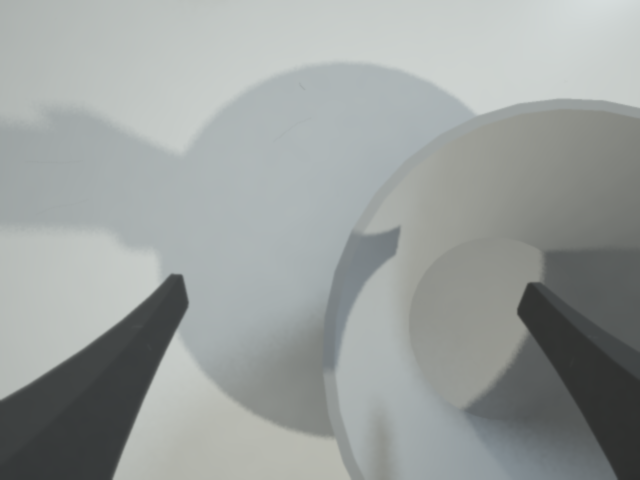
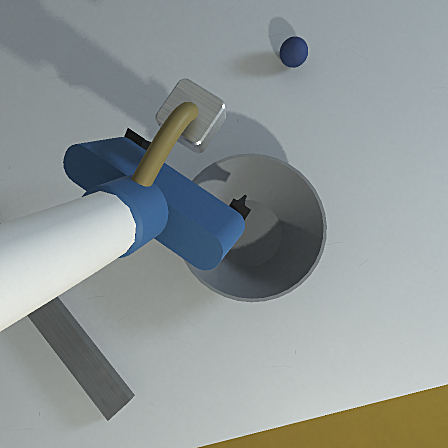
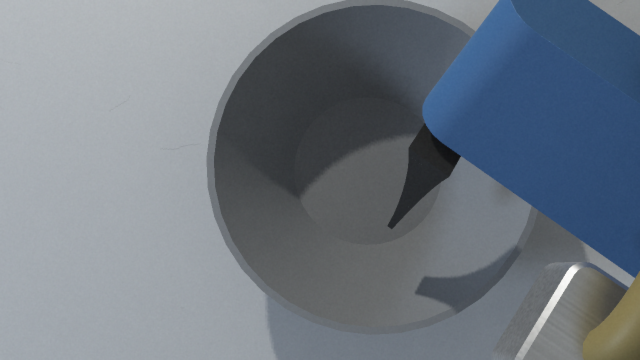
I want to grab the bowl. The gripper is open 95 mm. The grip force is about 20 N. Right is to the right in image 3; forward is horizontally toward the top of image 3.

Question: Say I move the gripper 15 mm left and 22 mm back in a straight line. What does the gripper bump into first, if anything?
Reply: Nothing
